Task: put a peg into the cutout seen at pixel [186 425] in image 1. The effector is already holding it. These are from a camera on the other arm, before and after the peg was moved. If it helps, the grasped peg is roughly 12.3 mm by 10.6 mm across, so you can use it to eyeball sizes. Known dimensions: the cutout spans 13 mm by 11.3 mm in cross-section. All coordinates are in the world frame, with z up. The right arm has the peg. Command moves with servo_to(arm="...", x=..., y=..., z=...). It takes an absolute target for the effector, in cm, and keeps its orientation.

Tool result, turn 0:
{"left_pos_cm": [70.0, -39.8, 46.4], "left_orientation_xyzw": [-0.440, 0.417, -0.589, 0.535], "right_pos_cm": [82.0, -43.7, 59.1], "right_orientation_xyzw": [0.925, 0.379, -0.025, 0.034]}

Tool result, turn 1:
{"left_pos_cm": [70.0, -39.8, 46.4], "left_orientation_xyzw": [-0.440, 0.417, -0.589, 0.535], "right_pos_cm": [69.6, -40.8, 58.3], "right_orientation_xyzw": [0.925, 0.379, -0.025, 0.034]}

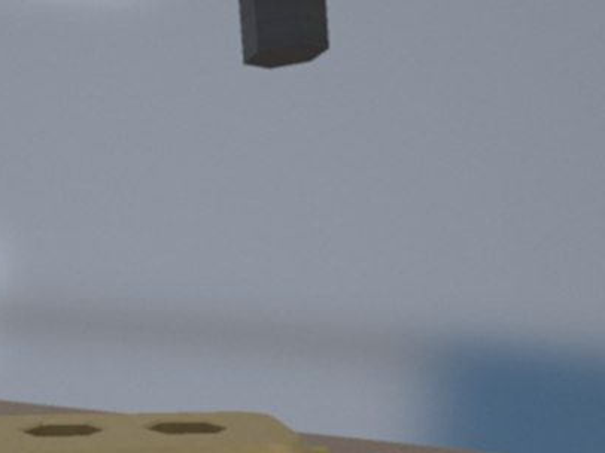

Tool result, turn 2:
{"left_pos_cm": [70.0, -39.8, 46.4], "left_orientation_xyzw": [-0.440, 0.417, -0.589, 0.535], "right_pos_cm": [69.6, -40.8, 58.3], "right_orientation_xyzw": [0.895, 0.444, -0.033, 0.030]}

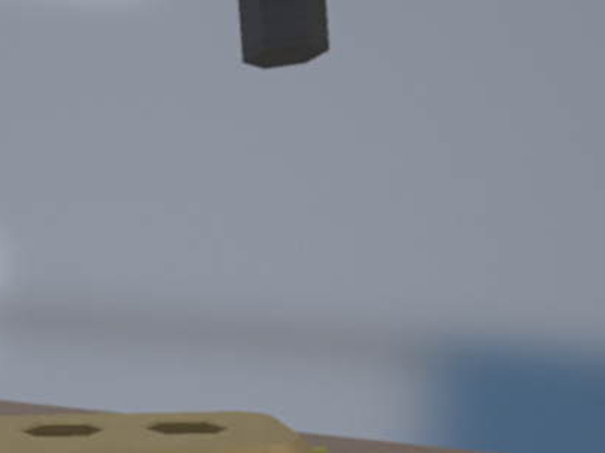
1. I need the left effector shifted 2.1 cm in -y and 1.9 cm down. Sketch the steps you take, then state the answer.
Now at [70.0, -39.8, 46.4]
Move by [0.0, -2.1, -1.9]
x: 70.0 + 0.0 = 70.0
y: -39.8 - 2.1 = -41.9
z: 46.4 - 1.9 = 44.5
Answer: servo_to(arm="left", x=70.0, y=-41.9, z=44.5)
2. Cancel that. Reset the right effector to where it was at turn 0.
servo_to(arm="right", x=82.0, y=-43.7, z=59.1)
